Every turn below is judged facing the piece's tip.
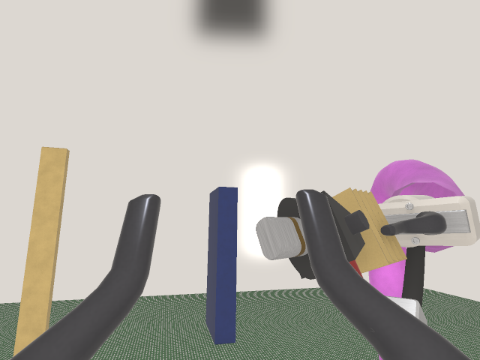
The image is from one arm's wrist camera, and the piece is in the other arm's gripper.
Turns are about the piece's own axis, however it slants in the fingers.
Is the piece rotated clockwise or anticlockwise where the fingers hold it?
anticlockwise
